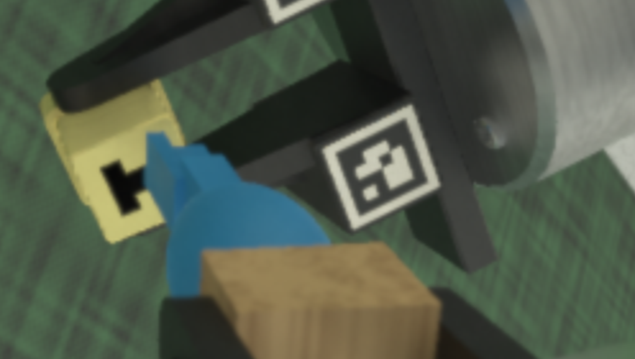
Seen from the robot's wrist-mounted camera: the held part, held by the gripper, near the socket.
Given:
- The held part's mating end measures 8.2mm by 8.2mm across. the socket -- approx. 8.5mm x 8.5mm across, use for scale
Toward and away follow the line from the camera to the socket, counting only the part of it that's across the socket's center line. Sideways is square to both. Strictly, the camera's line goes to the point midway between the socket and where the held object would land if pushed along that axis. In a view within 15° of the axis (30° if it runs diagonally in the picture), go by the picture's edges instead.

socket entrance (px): (139, 180)
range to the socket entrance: 17.2 cm
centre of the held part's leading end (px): (173, 156)
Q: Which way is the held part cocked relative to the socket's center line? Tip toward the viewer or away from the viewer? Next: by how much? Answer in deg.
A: 0°
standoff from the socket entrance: 0.27 cm
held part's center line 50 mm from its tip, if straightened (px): (289, 349)
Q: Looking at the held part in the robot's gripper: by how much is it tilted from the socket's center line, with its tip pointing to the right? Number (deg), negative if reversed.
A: -1
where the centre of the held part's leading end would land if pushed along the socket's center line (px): (169, 148)
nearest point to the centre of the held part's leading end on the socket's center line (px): (142, 188)
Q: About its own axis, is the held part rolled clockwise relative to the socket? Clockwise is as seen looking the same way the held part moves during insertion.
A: yes
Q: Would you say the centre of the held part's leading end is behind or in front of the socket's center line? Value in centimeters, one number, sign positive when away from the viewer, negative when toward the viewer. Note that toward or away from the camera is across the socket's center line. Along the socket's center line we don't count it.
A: -0.24
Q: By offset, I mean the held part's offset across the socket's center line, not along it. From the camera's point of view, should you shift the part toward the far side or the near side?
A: The far side
